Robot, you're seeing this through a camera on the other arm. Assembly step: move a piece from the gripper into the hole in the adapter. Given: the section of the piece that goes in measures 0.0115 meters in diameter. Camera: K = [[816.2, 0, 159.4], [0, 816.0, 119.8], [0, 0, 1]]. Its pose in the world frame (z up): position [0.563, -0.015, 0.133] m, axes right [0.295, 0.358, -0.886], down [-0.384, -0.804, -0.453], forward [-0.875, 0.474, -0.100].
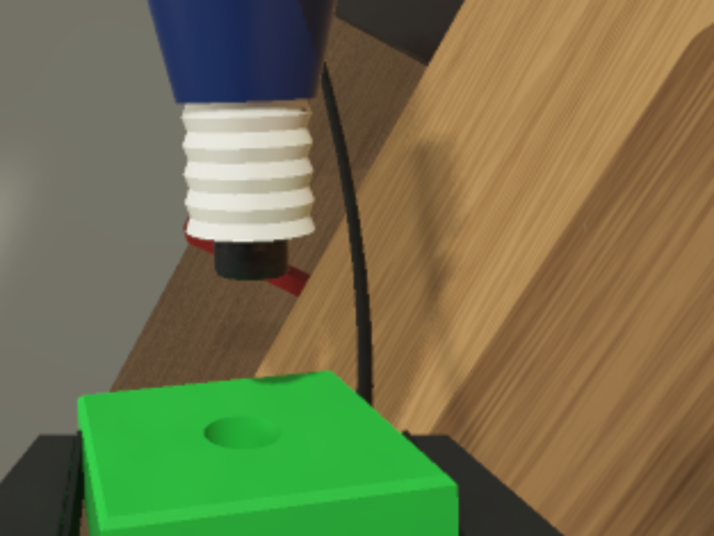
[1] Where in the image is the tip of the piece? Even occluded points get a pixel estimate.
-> (251, 272)
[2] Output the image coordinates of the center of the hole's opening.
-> (242, 432)
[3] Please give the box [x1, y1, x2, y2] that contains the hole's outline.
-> [203, 416, 281, 449]
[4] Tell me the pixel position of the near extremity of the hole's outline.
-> (242, 449)
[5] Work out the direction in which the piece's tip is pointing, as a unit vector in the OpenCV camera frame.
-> [0.04, 1.00, 0.04]
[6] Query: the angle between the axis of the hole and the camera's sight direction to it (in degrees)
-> 67
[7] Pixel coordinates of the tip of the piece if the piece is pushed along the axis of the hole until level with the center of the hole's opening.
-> (257, 432)
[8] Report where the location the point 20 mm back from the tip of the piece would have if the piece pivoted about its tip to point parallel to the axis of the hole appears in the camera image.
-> (247, 143)
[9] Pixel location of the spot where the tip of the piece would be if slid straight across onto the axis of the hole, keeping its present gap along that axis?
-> (236, 272)
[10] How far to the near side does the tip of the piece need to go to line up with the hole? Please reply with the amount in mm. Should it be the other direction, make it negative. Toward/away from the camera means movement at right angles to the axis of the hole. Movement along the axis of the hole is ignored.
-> -0.2
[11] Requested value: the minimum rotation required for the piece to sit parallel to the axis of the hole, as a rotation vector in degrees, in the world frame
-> [0, 0, 0]
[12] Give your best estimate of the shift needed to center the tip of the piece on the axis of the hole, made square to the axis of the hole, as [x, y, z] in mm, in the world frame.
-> [-1.1, -0.7, 2.0]
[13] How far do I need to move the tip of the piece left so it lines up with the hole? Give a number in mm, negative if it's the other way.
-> 2.3
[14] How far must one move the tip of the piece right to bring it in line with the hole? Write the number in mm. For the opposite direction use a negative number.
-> -2.3
